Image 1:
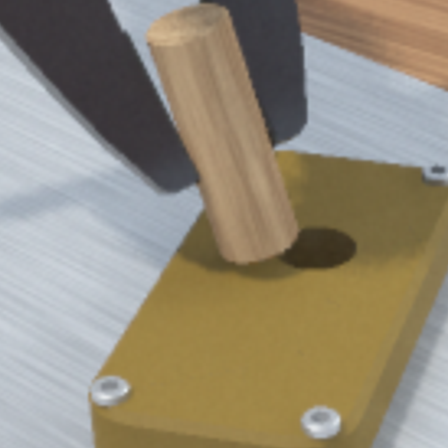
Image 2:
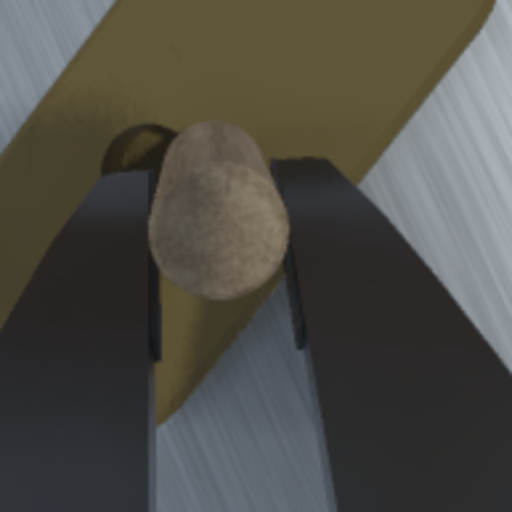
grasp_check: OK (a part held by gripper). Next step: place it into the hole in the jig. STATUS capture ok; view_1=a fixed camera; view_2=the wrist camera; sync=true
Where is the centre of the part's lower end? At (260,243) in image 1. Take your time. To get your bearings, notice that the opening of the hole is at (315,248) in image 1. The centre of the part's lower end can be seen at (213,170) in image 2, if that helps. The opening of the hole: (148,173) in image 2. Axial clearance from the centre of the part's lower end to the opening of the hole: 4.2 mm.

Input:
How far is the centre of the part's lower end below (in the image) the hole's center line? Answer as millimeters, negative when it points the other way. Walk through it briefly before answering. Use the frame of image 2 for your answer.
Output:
Tip at (213,170), hole at (148,173)
Gap along the axis ≈ 4.2 mm
Pushed straight in, it lands at (218,169)
Its miss has a component of 4.1 px toward the top of the picture
Scale that way ≈ 6.32 px/mm
Offset = 4.1 / 6.32 = 0.6 mm
Answer: -0.6
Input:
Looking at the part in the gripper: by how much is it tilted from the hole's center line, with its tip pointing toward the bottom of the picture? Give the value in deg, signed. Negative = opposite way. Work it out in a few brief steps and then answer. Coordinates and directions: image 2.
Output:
Tip at (213,170)
30 mm back along its center line: (216,205)
If it were straight, that would be at (164,174)
The difference has a component of 31.1 px toward the bottom of the picture
At about 8.03 px/mm, that's 31.1 / 8.03 = 3.9 mm
Its back end leans asin(3.9 / 30) = 7° that way, so its tip points toward the top of the picture
Answer: -7
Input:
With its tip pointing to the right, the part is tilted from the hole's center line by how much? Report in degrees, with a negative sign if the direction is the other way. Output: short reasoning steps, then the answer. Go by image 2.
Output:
Tip at (213,170)
30 mm back along its center line: (216,205)
If it were straight, that would be at (164,174)
The difference has a component of 50.4 px to the right
At about 7.81 px/mm, that's 50.4 / 7.81 = 6.5 mm
Its back end leans asin(6.5 / 30) = 13° that way, so its tip points to the left
Answer: -13
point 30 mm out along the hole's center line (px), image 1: (311,108)
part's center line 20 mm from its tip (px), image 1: (229,151)
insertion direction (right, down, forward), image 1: [-0.01, 0.79, 0.62]
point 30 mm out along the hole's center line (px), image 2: (87,178)
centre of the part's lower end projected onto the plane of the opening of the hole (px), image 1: (261,262)
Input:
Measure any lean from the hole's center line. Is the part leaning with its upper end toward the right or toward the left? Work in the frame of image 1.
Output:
Its upper end is leaning toward the left.
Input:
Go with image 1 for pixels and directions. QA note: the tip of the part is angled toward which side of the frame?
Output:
Right
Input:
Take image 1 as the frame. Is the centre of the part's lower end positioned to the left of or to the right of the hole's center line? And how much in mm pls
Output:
10.5 mm left
